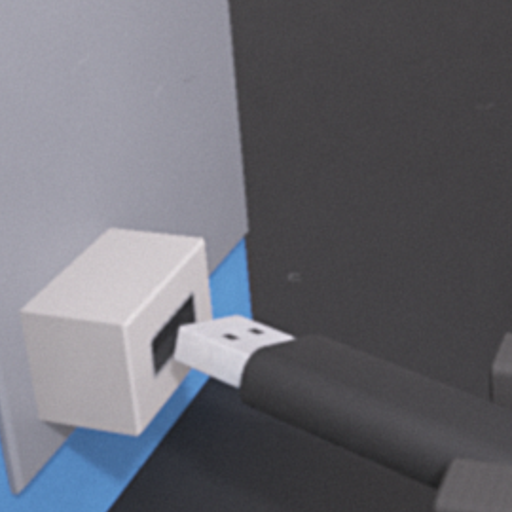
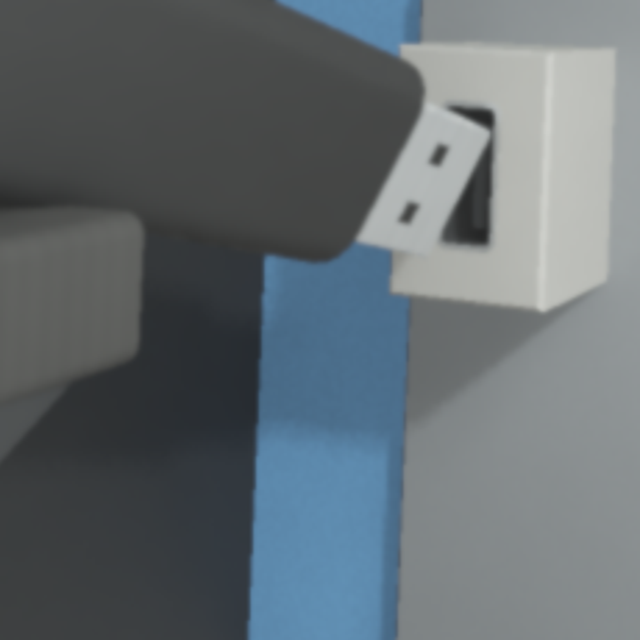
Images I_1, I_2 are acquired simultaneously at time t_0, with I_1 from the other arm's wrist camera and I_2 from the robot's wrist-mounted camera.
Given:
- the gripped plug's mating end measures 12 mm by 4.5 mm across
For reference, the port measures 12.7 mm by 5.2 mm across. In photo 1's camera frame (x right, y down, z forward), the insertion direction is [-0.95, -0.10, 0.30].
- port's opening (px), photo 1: (174, 333)
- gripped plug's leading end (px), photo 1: (205, 336)
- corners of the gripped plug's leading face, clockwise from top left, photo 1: (178, 326), (237, 314), (231, 346), (172, 360)
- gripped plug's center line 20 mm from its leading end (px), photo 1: (332, 389)
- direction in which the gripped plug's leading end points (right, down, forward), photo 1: [-0.82, -0.27, 0.51]
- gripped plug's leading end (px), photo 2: (442, 185)
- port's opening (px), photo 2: (467, 175)
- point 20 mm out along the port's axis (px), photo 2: (331, 207)
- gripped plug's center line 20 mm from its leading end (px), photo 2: (291, 137)
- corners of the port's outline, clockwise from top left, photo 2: (445, 105), (495, 108), (490, 247), (440, 242)
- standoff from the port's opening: 4.3 mm
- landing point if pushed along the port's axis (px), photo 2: (467, 179)
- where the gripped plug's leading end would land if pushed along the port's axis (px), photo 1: (175, 332)
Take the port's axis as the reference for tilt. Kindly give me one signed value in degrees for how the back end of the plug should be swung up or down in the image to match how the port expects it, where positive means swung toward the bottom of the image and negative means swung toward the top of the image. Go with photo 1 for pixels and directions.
-12°
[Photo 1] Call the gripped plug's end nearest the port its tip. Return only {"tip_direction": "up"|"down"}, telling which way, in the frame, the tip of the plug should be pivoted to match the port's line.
{"tip_direction": "down"}
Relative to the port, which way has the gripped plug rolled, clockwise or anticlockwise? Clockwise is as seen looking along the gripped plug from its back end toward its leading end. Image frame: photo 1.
clockwise
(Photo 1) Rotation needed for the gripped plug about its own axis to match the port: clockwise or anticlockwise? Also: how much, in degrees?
19° anticlockwise
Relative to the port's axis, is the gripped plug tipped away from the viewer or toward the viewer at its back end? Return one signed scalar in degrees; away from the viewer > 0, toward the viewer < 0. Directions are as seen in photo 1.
-12
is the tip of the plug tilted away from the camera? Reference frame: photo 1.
yes
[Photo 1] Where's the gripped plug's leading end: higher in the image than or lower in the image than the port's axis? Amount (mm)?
0.2 mm higher
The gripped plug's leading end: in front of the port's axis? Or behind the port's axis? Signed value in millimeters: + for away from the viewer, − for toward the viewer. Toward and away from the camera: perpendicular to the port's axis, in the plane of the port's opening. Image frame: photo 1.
0.2
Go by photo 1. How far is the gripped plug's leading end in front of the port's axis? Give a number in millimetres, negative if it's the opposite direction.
-0.2
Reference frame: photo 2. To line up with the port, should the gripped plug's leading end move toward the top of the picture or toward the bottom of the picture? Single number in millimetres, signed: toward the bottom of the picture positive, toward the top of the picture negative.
-0.3
